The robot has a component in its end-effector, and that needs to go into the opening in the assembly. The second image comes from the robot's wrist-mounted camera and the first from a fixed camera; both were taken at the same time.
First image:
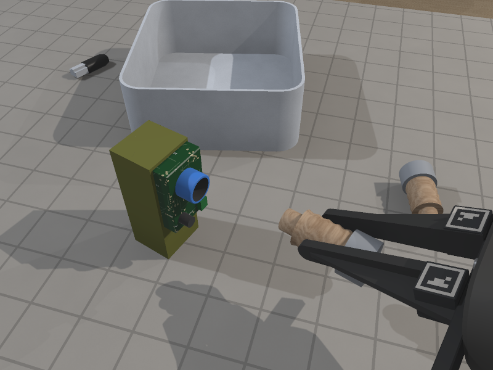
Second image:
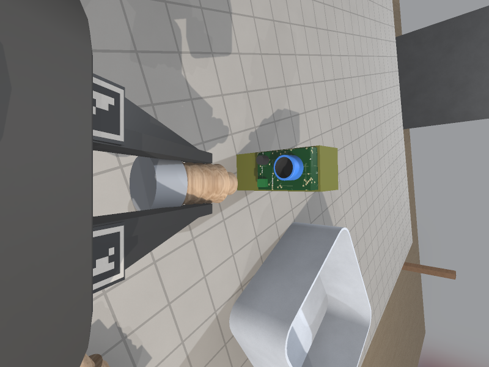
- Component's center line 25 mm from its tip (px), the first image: [323, 239]
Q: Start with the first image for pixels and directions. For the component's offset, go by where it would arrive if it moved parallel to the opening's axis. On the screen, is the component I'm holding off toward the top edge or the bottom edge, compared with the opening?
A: top
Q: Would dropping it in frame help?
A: Yes
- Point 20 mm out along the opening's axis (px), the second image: [266, 167]
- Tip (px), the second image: [230, 183]
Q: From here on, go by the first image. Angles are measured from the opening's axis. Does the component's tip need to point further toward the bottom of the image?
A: Yes
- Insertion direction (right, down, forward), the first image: [-0.84, -0.39, 0.38]
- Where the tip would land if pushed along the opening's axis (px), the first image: [210, 183]
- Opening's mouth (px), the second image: [283, 167]
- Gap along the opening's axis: 52.4 mm
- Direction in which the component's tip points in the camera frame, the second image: [0.69, 0.00, 0.73]
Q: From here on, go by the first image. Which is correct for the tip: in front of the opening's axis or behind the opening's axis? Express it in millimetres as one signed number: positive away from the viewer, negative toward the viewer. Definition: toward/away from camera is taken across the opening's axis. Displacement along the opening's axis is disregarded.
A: 8.2
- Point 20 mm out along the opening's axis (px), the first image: [228, 203]
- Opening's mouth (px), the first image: [200, 189]
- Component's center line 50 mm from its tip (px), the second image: [150, 183]
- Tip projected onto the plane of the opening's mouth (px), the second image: [280, 181]
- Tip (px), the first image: [284, 218]
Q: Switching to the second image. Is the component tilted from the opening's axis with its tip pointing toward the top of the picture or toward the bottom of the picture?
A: Down
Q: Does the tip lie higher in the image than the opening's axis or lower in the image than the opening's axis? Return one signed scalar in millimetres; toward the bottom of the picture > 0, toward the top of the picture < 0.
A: 9.9
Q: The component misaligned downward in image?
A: Yes
